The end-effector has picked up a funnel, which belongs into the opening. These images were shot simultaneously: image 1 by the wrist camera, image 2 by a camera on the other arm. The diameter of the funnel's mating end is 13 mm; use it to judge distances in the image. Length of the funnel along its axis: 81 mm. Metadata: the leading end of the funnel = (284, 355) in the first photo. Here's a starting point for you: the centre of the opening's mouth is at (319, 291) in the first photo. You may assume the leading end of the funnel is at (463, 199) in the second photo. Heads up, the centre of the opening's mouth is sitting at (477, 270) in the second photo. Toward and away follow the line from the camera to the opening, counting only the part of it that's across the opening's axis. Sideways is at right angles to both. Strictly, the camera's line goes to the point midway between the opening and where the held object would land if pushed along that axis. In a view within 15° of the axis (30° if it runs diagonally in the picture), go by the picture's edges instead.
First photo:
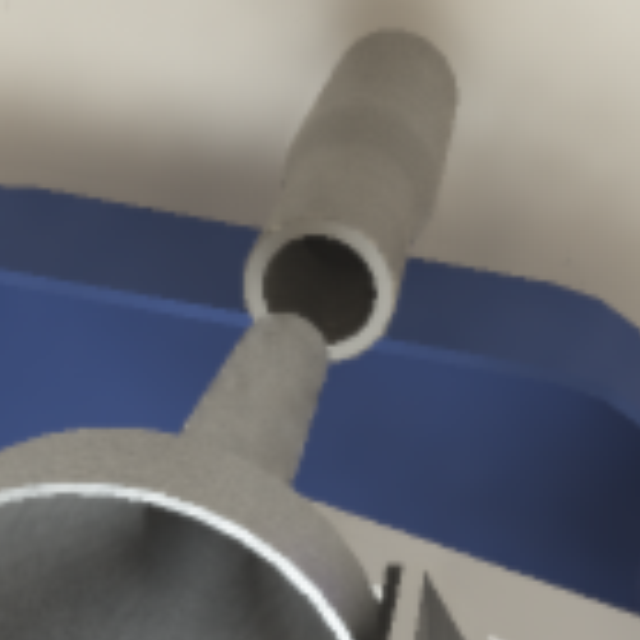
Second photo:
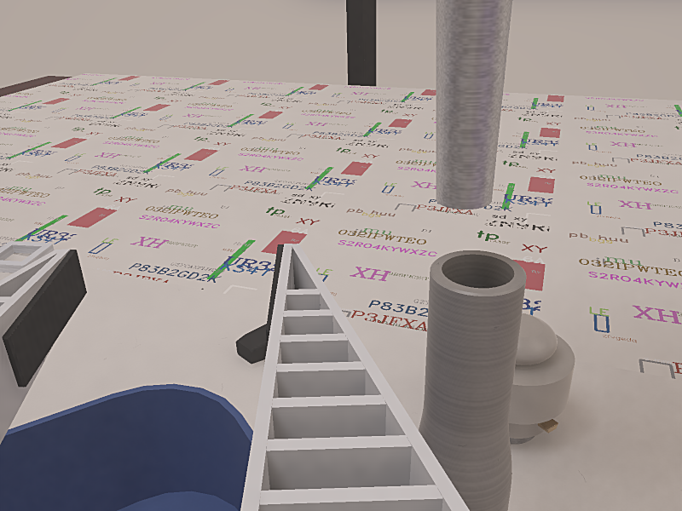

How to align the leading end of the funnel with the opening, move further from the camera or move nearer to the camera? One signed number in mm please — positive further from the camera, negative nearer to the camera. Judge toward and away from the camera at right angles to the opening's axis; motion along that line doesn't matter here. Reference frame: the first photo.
-3.7

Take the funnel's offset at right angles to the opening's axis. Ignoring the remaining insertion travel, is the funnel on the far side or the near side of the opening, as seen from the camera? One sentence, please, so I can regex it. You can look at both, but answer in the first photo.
It is on the far side.

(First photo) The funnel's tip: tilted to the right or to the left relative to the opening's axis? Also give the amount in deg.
1° right
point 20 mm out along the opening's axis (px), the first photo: (298, 344)
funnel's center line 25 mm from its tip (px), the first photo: (246, 436)
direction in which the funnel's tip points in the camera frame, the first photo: [0.00, -0.47, 0.88]
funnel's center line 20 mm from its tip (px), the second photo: (469, 92)
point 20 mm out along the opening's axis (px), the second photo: (485, 175)
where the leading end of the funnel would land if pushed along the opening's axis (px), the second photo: (458, 271)
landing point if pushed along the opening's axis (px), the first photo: (301, 313)

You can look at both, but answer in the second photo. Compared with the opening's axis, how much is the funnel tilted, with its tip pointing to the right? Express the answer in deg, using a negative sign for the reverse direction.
1
